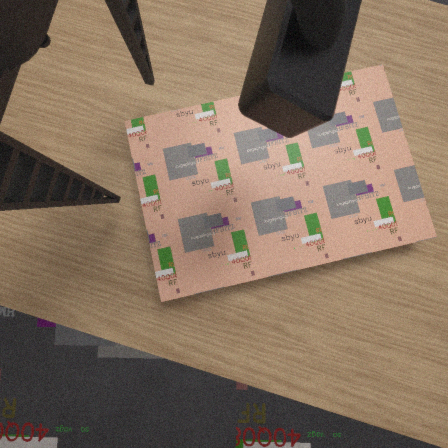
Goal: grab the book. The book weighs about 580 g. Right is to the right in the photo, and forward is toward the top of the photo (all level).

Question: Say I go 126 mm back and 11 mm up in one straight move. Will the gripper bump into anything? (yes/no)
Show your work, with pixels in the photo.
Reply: Path of the gripper's tip: (133, 139) to (121, 309)
Height above the table: 28 mm to 39 mm
Nothing is in the way.
Answer: no
